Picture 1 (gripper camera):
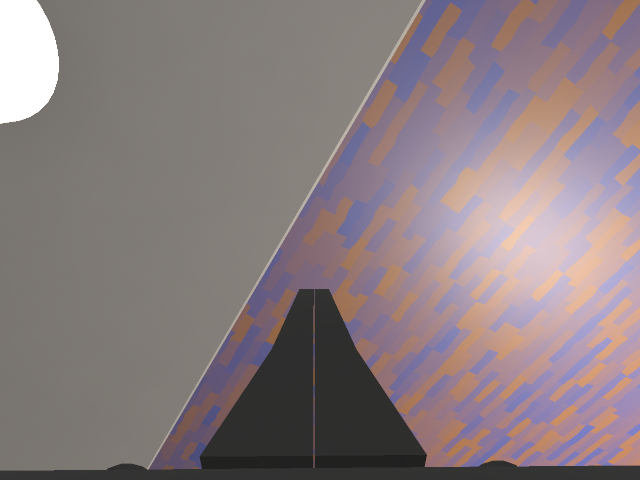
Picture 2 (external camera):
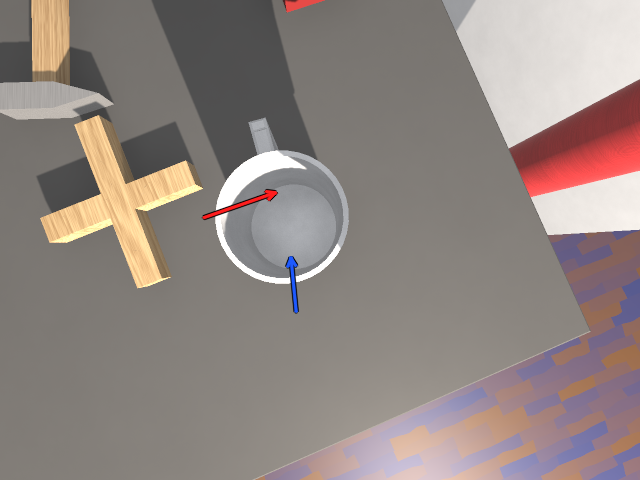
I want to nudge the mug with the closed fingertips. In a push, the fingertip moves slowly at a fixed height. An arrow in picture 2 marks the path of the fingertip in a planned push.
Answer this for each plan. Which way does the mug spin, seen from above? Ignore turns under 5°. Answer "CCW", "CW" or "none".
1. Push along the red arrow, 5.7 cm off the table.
CW
